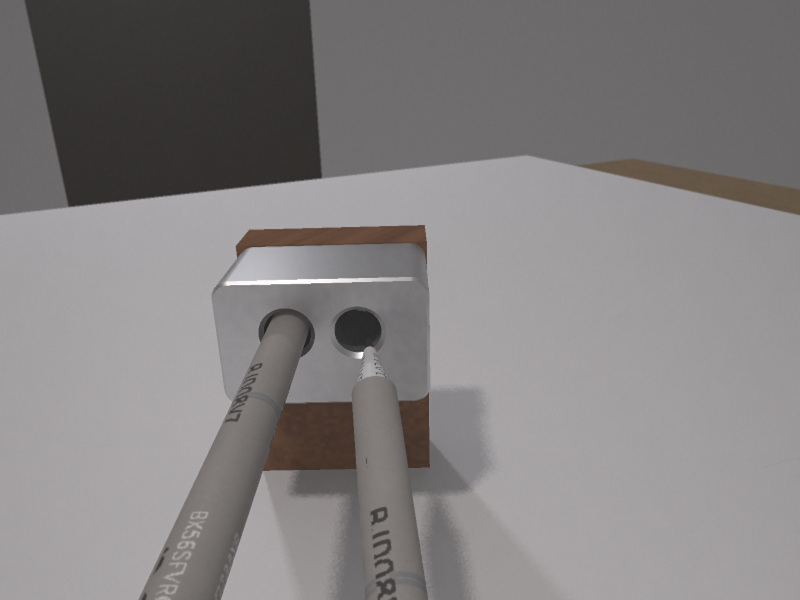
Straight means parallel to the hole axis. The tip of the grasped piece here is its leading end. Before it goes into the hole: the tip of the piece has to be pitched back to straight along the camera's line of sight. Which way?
Away from the lens

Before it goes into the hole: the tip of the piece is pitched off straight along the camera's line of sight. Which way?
Toward the lens

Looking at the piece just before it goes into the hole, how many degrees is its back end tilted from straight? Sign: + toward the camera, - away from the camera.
-12°

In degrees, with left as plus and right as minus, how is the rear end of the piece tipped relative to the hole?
-8°

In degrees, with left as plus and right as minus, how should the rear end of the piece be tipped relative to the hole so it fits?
+8°

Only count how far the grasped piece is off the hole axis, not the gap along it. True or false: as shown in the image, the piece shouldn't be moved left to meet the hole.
False

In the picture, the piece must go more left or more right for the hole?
More left

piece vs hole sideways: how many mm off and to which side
2.7 mm, right
